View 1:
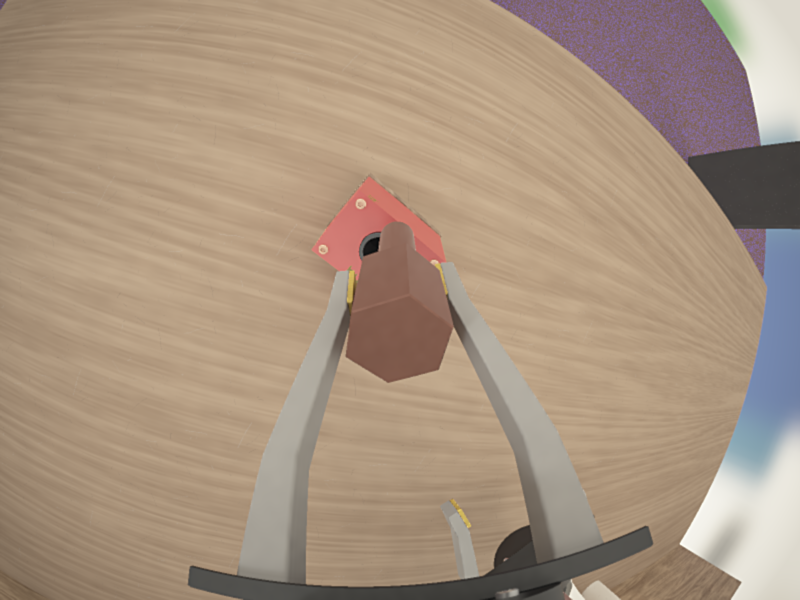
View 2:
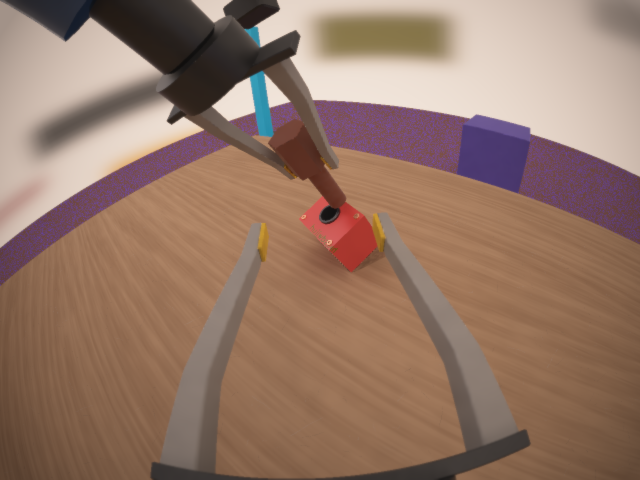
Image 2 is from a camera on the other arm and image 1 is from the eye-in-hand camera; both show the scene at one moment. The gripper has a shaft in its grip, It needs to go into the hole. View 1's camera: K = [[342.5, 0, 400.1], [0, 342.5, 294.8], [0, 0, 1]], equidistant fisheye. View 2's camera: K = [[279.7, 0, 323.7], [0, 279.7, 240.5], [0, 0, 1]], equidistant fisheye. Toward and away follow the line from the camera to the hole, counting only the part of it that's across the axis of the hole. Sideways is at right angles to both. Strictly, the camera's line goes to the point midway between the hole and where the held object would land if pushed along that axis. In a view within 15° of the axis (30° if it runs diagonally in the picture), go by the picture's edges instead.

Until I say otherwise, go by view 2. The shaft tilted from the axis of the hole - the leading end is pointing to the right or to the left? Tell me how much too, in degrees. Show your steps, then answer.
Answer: Leading end at [338, 200]
50 mm back along its center line: [313, 168]
If it were straight, that would be at [312, 167]
The difference has a component of 0.6 px to the right
At about 1.11 px/mm, that's 0.6 / 1.11 = 0.5 mm
Its tail end leans asin(0.5 / 50) = 1° that way, so its leading end points to the left
So: Left, 1°

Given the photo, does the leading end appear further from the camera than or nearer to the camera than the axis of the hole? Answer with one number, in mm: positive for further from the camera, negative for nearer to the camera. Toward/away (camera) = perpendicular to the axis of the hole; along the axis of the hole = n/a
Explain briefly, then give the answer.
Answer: View 2: leading end at [338, 200], hole at [328, 213]
View 1: leading end at [397, 237], hole at [379, 252]
Let g be the gap along the axis, d the offset away from view 2's camera, and s the offset to the right in view 2
s ≈ 15.2 mm
In view 2 it looks 3.4 mm out along the axis: 0.76 g + 0.65 d - 0.02 s = 3.4
In view 1 it looks -10.5 mm out along the axis: 0.38 g - 0.55 d - 0.74 s = -10.5
Solving: g = 3.8 mm, d = 1.3 mm
So: 1.3

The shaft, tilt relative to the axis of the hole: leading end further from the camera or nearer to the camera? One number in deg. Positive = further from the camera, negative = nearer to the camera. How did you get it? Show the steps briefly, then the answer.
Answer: If it were straight, the shaft would be seen about 50° from end-on
It's seen about 48° from end-on
Its tail end leans 50 - 48 = 2° nearer to the camera, so its leading end points further from the camera
So: 2
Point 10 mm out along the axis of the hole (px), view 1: [377, 259]
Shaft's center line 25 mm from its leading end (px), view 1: [397, 255]
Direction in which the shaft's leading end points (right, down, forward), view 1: [-0.01, -0.50, 0.87]
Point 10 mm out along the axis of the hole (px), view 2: [323, 207]
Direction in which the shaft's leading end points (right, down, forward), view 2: [0.48, 0.49, 0.73]
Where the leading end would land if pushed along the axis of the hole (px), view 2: [339, 203]
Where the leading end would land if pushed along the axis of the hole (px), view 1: [397, 235]

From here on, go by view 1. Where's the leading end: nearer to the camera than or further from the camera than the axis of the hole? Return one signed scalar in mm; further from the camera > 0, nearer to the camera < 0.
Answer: -12.4
